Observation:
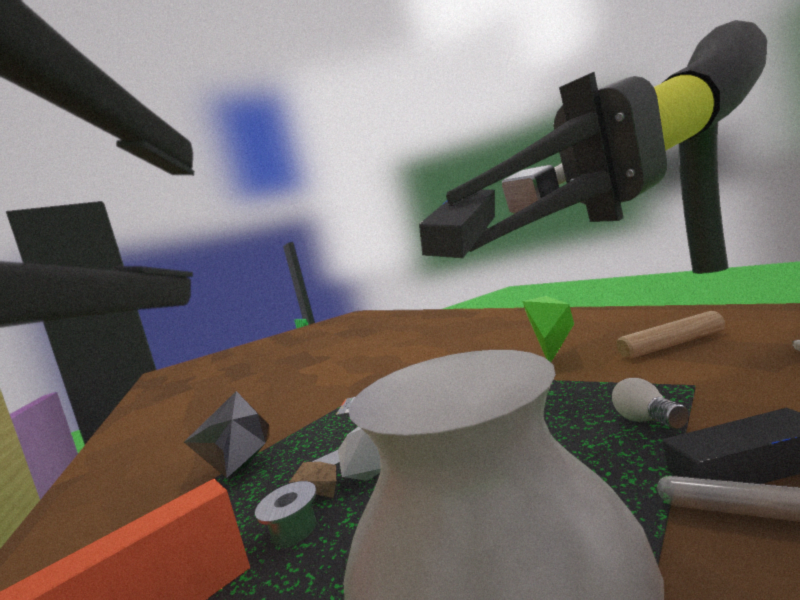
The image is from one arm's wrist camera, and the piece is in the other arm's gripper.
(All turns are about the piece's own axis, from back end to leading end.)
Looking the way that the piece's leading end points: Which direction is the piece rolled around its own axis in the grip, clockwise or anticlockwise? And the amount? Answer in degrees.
anticlockwise, 17 deg

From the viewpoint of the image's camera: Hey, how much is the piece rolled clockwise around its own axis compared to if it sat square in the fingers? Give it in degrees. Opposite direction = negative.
17
